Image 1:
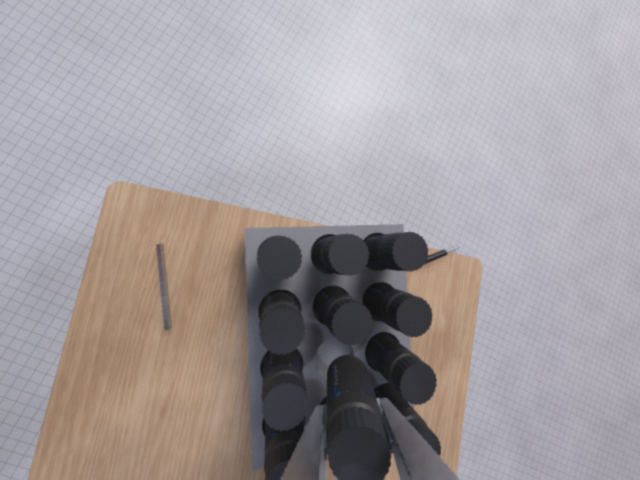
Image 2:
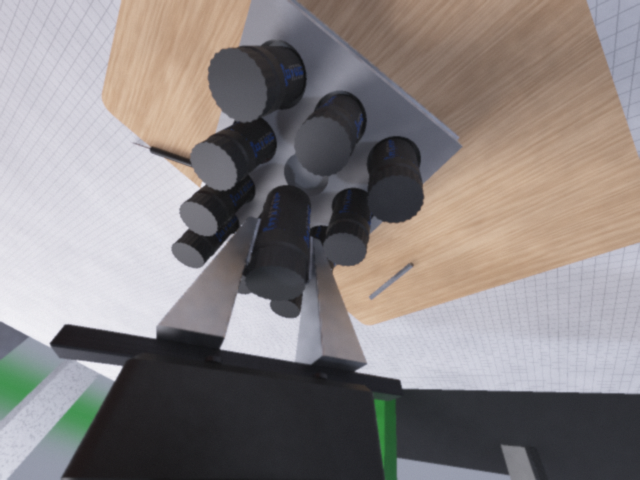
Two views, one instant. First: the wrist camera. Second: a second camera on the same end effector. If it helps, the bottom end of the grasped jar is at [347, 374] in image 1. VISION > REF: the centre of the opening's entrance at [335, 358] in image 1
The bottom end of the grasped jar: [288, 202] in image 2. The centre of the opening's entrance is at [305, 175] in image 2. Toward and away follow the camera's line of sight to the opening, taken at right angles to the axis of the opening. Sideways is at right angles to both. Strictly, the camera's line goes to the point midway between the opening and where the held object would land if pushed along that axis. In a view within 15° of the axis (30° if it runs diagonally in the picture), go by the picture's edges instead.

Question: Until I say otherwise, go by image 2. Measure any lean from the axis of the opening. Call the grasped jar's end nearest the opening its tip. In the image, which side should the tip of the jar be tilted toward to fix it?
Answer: Right

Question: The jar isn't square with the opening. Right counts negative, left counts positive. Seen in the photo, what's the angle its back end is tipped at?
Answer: -12.4°

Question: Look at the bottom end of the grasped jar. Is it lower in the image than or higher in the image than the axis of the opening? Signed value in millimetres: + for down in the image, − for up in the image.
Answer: +4

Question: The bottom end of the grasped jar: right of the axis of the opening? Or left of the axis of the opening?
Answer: Left

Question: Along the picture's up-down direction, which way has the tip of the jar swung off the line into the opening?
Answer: Upward

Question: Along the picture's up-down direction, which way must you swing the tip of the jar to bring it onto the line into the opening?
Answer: Downward
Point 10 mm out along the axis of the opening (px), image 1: [338, 364]
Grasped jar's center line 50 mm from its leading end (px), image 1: [355, 430]
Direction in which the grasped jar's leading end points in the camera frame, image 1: [0.03, 0.01, 1.00]
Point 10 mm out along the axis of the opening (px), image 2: [302, 181]
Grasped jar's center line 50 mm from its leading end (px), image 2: [279, 260]
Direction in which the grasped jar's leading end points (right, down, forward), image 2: [0.00, -0.70, 0.72]
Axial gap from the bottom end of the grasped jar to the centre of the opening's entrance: 35 mm
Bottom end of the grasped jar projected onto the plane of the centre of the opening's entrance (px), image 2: [303, 180]
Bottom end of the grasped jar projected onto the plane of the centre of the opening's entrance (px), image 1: [334, 353]
